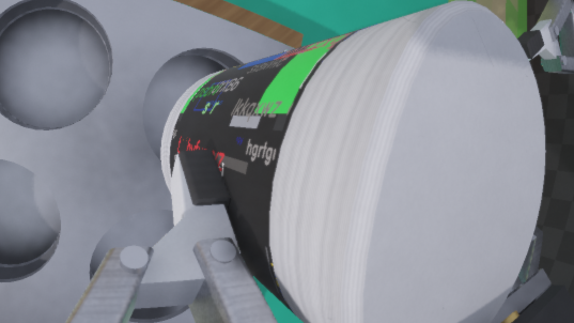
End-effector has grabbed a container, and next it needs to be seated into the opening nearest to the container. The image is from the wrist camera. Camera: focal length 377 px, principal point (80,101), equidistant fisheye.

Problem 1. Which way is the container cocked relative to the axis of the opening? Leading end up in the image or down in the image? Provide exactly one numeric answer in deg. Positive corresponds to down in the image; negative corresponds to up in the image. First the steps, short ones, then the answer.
Leading end at (236,149)
50 mm back along its center line: (305,165)
If it were straight, that would be at (305,165)
The difference has a component of 0.0 px up in the image
At about 3.67 px/mm, that's 0.0 / 3.67 = 0.0 mm
Its tail end leans asin(0.0 / 50) = 0° that way
Answer: 0
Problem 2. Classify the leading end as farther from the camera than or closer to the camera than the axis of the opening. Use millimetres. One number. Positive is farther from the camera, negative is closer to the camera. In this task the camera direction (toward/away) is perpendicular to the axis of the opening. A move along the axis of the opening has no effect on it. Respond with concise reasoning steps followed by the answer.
Leading end at (236,149), opening at (207,113)
Gap along the axis ≈ 48.3 mm
Pushed straight in, it lands at (199,140)
Its miss has a component of 4.8 px closer to the camera
Scale that way ≈ 1.8 px/mm
Offset = 4.8 / 1.8 = 2.7 mm
Answer: -2.7
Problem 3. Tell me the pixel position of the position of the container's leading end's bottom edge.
(223,221)
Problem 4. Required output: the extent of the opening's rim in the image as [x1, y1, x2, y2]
[142, 47, 265, 179]
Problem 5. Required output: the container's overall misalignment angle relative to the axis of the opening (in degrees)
0
